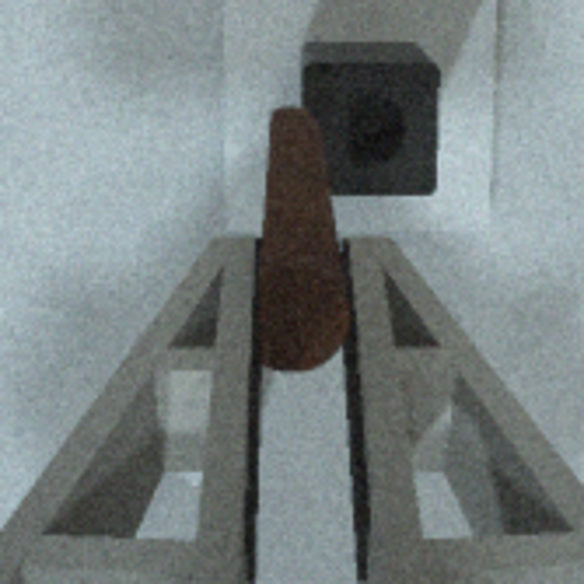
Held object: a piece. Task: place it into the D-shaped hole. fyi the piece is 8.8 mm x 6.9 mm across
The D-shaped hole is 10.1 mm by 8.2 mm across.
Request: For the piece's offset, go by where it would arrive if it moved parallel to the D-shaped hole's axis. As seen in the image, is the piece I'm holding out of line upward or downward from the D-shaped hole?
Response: upward
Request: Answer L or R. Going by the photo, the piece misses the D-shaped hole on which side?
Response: L
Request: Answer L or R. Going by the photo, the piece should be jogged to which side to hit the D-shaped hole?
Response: R
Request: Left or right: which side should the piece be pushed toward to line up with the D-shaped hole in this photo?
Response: right
